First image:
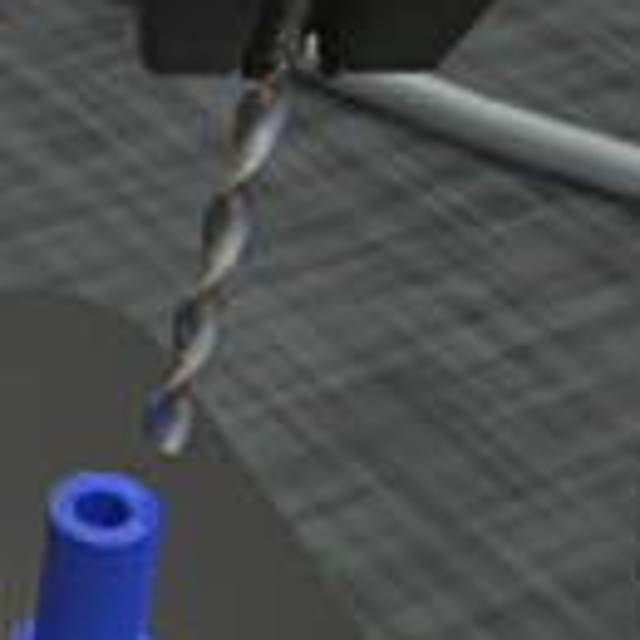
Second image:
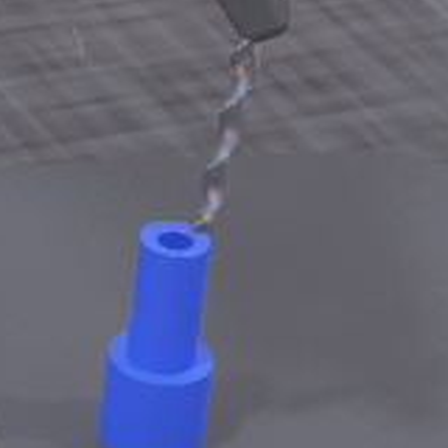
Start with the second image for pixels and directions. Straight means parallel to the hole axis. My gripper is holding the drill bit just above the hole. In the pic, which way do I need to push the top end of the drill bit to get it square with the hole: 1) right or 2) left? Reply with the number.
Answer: 2

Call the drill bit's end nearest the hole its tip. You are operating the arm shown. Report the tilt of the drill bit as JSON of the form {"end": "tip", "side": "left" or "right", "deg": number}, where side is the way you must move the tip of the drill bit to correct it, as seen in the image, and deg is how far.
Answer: {"end": "tip", "side": "right", "deg": 5}

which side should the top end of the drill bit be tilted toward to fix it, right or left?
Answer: left

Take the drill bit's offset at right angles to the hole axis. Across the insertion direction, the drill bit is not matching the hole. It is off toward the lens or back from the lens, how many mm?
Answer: Toward the lens, 3.9 mm.

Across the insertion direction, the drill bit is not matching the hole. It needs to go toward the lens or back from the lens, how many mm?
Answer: Back from the lens, 3.9 mm.

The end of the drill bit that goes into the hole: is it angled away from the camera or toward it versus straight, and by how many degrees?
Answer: Away from the camera, 8°

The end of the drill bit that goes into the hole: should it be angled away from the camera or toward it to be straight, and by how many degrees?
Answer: Toward the camera, 8°

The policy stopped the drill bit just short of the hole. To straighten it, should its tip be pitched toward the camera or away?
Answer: Its tip should be pitched toward the camera.

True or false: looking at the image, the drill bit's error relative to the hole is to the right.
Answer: True

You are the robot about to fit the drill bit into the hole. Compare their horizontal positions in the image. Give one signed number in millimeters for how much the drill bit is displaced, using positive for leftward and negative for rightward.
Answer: -2.9 mm
